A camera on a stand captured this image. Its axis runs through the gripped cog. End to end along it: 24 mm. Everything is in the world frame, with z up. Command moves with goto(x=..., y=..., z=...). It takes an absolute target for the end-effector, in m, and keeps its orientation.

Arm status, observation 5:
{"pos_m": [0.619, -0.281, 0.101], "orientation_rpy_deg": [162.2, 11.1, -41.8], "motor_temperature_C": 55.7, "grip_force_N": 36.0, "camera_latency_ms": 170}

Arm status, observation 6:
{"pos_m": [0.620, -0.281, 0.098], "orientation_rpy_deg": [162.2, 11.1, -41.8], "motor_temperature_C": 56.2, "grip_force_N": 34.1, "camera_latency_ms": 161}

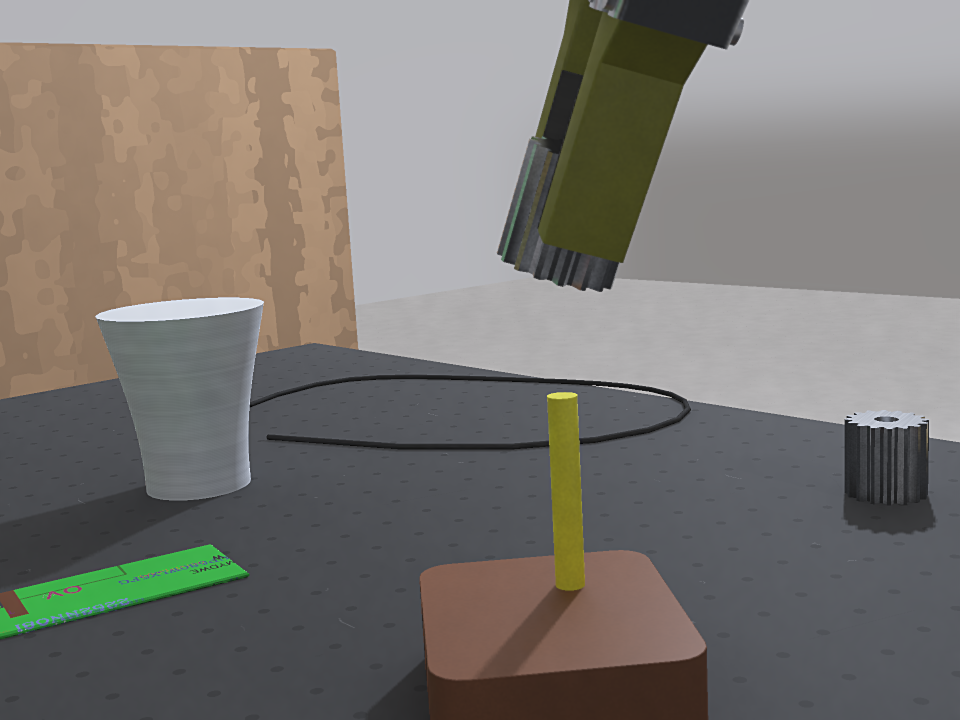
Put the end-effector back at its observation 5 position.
goto(x=0.619, y=-0.281, z=0.101)
